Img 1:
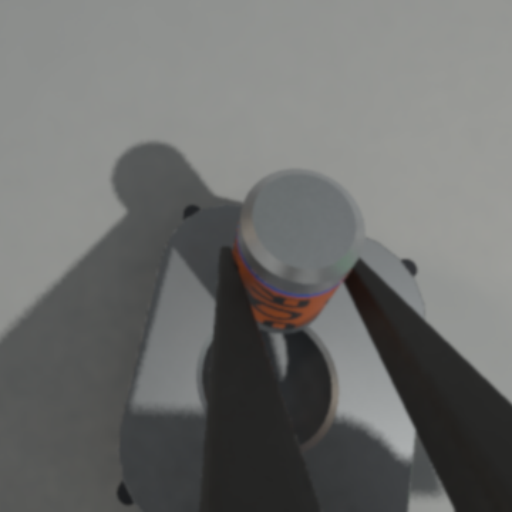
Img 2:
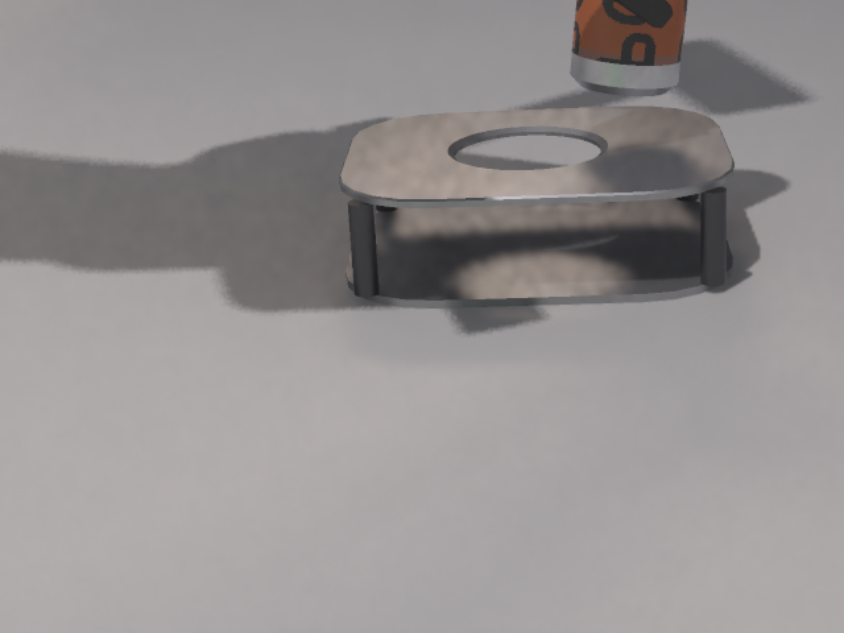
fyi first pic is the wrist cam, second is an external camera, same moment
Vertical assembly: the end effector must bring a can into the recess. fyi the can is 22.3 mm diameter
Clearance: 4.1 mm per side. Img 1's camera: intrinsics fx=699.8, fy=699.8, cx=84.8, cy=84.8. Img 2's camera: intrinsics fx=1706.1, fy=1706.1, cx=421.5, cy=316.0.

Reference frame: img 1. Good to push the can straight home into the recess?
Not yet. Tilt the can's back end 7° down in the image, pivoting on its leading end. Move the can 20.1 mm down in the image. Then push it straight in.
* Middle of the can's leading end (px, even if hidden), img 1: [275, 286]
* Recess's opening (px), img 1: [266, 380]
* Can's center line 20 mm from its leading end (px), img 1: [286, 260]
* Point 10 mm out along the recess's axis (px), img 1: [272, 379]
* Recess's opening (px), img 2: [527, 147]
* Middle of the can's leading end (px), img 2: [622, 86]
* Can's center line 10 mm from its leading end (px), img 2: [628, 38]
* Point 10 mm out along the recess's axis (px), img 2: [526, 100]
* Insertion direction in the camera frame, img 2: [0.05, 0.93, 0.36]
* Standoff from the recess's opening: 11.3 mm
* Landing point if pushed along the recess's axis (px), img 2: [623, 139]
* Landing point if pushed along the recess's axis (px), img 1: [268, 293]
